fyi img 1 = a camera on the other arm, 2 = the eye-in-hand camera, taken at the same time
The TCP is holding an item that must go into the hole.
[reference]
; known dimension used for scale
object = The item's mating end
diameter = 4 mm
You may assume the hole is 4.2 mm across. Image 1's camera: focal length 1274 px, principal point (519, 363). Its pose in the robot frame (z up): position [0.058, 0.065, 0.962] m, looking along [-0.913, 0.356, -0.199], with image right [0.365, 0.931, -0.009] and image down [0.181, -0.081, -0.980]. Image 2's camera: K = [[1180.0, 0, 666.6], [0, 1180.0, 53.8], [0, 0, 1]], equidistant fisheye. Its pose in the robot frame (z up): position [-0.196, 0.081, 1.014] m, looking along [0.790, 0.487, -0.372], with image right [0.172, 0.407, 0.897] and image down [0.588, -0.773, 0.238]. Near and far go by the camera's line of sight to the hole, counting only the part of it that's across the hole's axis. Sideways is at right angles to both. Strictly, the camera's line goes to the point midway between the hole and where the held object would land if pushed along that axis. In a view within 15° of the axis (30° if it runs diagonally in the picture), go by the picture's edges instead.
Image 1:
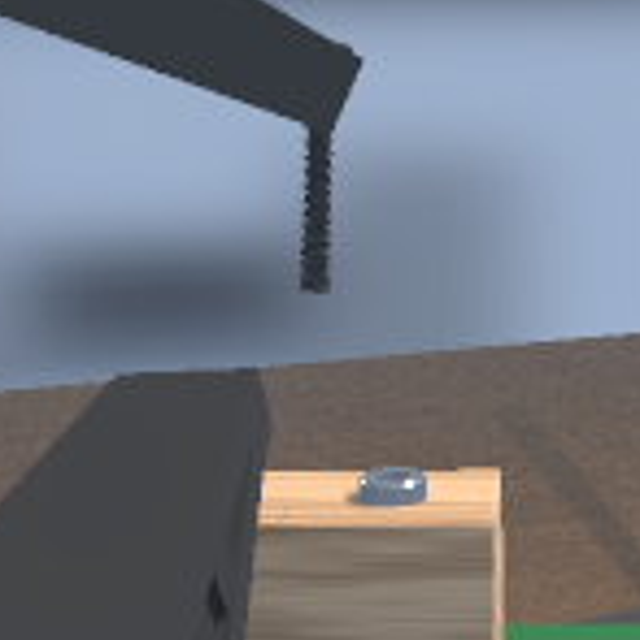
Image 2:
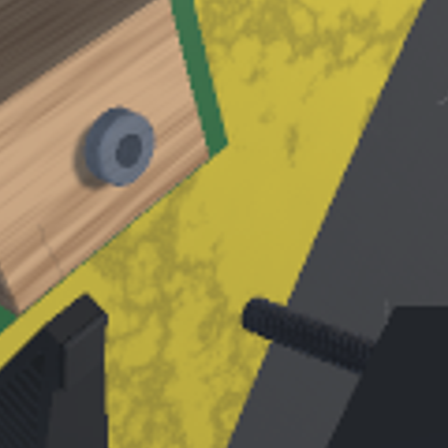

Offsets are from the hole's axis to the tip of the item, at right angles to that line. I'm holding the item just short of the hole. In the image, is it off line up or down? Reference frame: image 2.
down
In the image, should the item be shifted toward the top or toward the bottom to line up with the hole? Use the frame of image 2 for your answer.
Toward the top
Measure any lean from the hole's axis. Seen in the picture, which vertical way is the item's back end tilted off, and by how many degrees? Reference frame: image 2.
Up, 4°
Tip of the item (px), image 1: (314, 291)
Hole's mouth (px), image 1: (392, 475)
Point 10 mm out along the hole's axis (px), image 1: (390, 402)
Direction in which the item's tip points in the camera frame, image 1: [-0.06, 0.98, 0.18]
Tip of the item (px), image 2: (251, 313)
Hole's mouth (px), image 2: (129, 151)
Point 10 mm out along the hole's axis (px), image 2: (186, 176)
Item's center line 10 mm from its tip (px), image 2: (328, 342)
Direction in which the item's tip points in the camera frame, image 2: [-0.92, -0.19, 0.34]
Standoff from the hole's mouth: 26 mm
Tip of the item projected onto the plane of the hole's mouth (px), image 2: (95, 232)
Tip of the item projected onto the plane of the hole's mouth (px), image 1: (323, 489)
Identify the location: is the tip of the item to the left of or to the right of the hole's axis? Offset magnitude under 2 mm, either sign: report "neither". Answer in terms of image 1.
Left
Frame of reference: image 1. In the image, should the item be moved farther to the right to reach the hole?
Yes
